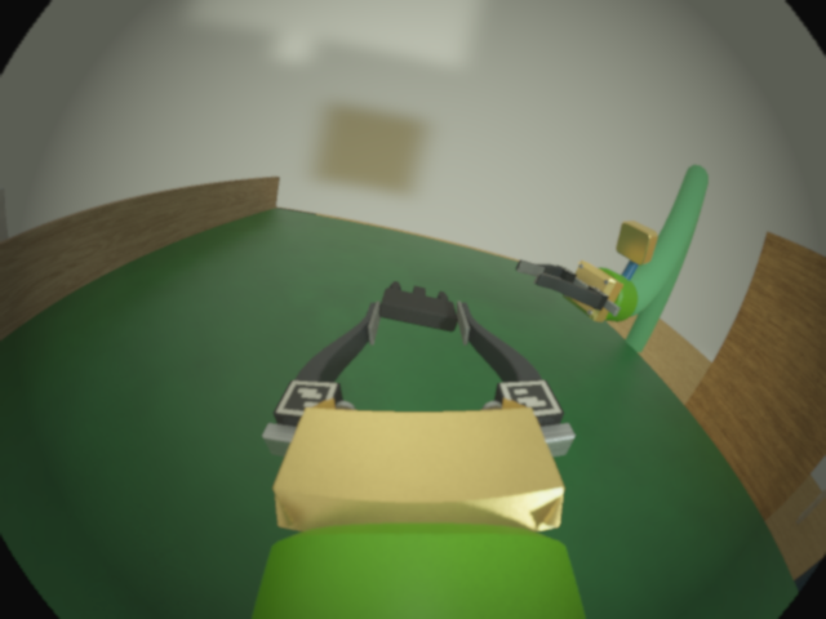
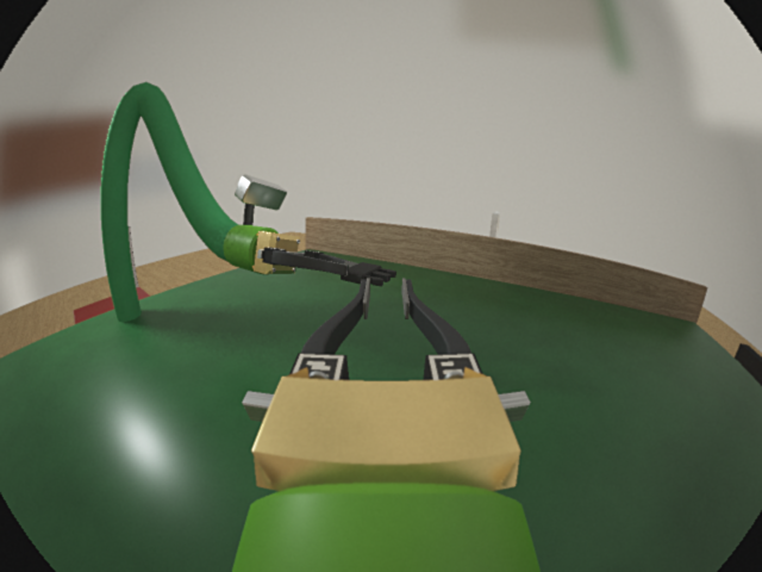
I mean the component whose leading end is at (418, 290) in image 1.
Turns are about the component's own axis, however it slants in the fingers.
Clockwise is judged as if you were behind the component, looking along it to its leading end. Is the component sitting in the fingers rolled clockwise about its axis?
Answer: yes
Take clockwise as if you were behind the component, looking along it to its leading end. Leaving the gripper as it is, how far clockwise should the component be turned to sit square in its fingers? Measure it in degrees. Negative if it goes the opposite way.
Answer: -13
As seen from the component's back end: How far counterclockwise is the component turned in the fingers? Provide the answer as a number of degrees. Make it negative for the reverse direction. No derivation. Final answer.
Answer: -13
